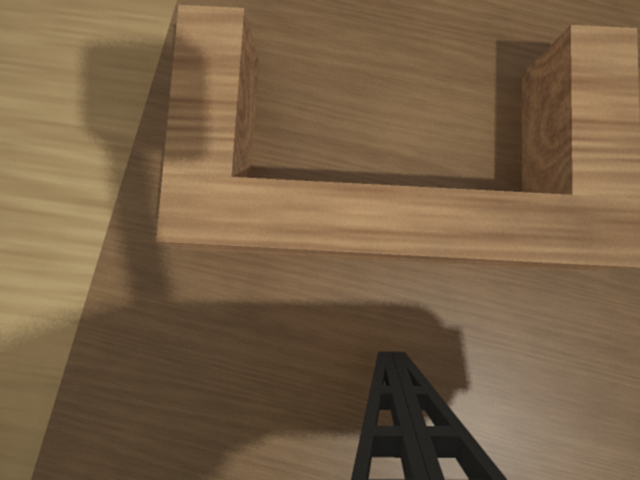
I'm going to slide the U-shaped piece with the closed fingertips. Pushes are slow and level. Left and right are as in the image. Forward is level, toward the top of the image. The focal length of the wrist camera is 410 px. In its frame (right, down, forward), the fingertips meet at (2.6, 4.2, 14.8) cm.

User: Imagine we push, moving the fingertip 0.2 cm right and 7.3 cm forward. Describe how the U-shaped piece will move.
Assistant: It slides along with almost no turn.

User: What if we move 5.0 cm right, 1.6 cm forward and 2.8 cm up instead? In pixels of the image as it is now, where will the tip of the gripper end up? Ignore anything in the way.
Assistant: (574, 320)
